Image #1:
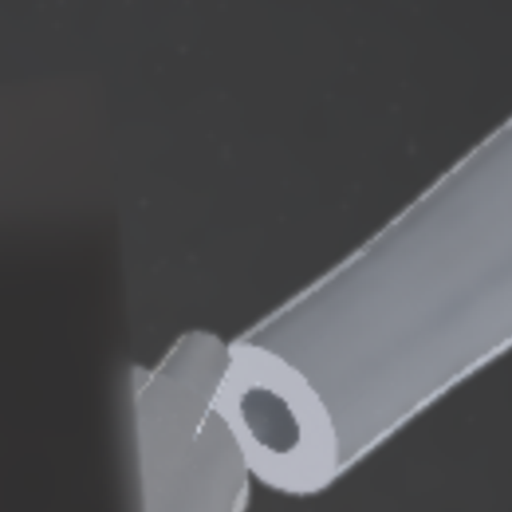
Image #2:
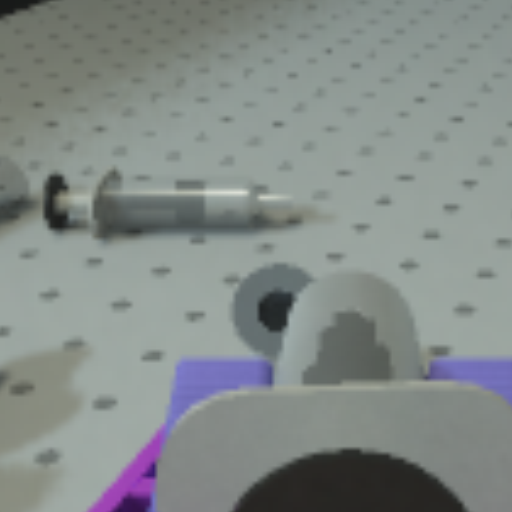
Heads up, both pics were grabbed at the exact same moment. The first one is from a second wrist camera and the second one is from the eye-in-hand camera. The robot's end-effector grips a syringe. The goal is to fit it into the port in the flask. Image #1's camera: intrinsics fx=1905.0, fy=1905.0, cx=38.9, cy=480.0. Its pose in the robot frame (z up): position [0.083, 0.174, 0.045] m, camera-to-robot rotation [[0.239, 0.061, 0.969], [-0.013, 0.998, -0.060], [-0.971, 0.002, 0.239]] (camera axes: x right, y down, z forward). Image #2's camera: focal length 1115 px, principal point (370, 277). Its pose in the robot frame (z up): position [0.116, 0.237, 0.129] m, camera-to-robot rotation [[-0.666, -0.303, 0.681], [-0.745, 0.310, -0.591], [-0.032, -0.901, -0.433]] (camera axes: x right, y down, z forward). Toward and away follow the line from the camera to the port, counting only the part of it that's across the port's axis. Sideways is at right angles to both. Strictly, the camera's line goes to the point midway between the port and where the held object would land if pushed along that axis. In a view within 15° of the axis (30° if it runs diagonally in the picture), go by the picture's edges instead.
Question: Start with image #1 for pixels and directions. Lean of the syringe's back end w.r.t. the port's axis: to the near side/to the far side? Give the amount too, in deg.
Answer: Near side, 16°
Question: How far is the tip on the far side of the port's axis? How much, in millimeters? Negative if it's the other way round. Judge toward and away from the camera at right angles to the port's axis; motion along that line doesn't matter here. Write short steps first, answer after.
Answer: Tip at (203, 356), port at (269, 420)
Gap along the axis ≈ 6.6 mm
Pushed straight in, it lands at (266, 312)
Its miss has a component of 61.1 px to the near side
Scale that way ≈ 8.56 px/mm
Offset = 61.1 / 8.56 = 7.1 mm
Answer: -7.1
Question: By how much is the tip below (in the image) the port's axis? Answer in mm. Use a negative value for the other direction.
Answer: -6.4
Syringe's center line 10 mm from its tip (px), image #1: (151, 440)
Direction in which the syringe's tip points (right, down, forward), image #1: [0.40, -0.59, 0.71]
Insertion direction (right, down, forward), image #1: [0.70, -0.50, 0.50]
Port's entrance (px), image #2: (279, 310)
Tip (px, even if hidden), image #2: (350, 306)
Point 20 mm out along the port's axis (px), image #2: (263, 288)
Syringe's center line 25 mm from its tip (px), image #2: (350, 366)
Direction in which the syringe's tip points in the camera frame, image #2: [-0.02, -0.23, 0.97]
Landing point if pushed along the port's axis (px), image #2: (352, 312)
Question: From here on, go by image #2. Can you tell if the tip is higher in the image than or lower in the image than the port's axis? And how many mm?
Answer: Lower, 0.3 mm
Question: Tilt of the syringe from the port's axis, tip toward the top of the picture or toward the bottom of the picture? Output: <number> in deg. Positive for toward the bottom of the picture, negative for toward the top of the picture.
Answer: -22
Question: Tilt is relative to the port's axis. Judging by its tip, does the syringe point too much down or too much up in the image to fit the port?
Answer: up
